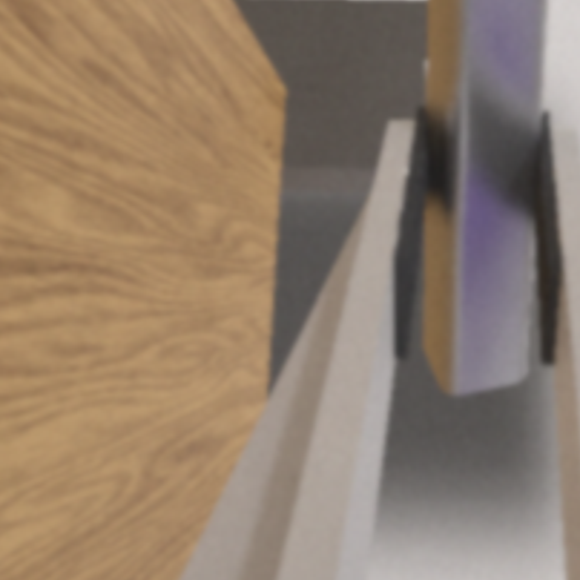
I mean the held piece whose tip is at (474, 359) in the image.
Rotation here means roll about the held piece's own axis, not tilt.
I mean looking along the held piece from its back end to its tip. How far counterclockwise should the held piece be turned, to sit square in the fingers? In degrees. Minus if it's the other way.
-20
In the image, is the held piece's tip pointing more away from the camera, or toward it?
away
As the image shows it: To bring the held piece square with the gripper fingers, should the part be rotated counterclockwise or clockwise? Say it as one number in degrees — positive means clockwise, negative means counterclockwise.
20
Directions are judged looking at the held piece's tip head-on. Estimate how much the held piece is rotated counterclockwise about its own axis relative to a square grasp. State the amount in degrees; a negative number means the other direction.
-20
